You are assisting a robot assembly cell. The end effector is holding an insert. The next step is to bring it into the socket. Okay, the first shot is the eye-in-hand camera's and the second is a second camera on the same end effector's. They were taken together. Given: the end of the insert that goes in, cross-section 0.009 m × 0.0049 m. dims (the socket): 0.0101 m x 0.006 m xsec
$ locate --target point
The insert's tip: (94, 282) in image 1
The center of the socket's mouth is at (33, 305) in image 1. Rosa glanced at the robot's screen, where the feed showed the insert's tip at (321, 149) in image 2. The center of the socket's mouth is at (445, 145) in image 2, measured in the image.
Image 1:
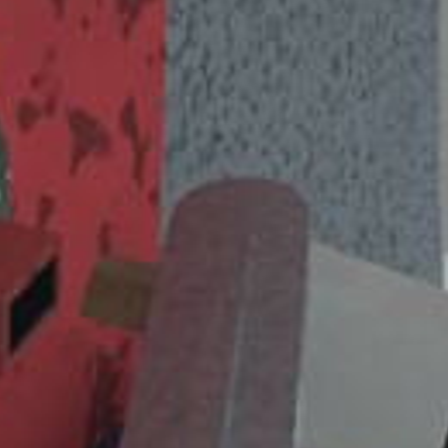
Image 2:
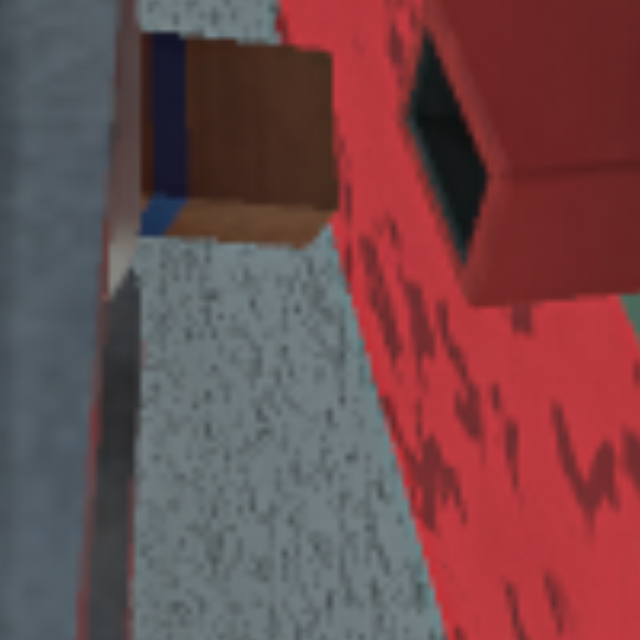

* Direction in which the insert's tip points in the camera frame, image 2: [0.96, 0.12, 0.26]
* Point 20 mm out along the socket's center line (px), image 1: (217, 353)

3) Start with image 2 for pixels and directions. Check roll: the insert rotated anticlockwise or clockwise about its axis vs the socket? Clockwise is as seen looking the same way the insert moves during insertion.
Clockwise

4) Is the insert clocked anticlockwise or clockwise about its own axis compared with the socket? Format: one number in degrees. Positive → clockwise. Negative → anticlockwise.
20
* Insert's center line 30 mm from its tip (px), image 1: (374, 364)
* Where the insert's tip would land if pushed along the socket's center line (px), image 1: (46, 269)
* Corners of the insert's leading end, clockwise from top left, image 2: (331, 55), (339, 208), (311, 244), (304, 93)
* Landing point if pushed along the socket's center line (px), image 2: (419, 141)
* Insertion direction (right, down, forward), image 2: [0.96, -0.05, 0.27]

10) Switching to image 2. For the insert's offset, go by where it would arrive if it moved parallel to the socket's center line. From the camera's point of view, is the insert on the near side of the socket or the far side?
The far side.

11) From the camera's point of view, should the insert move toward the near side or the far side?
Toward the near side.
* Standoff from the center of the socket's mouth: 5.3 mm

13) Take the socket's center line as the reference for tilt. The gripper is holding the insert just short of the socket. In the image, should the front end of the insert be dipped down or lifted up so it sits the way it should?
up

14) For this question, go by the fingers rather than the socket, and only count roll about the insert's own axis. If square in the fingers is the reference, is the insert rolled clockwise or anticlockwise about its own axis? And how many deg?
Clockwise, 26 deg
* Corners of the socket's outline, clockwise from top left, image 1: (55, 256), (54, 304), (10, 355), (10, 306)
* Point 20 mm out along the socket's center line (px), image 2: (55, 177)

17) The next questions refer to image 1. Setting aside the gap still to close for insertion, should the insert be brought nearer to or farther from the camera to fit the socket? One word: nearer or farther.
nearer

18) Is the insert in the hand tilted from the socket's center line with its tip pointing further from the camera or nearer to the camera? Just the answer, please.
Nearer

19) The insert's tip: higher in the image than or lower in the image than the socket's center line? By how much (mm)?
Higher, 3.8 mm
